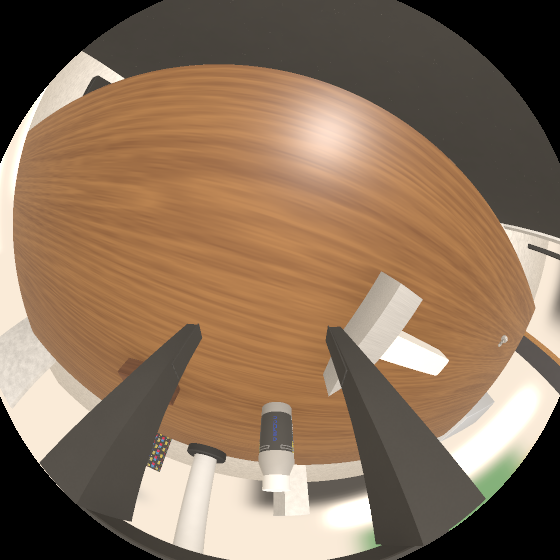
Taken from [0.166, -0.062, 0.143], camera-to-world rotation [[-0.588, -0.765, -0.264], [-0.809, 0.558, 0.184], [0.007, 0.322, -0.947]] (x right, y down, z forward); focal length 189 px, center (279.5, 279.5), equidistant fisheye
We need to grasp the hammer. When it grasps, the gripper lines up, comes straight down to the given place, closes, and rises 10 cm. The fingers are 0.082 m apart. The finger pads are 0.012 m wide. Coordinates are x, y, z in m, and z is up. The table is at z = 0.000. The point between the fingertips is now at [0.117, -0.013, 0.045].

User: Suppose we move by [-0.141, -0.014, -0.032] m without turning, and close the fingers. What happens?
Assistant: The fingers miss it, and close on air.

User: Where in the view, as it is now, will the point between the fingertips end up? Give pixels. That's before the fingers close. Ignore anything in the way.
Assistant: [352, 388]

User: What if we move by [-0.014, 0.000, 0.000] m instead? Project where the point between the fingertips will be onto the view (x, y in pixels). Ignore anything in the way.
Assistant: [275, 347]

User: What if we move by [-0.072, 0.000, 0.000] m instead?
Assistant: [317, 389]

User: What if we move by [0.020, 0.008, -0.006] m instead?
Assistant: [232, 312]

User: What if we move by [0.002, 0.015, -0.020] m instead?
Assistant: [247, 326]

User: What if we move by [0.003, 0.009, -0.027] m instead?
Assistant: [253, 317]
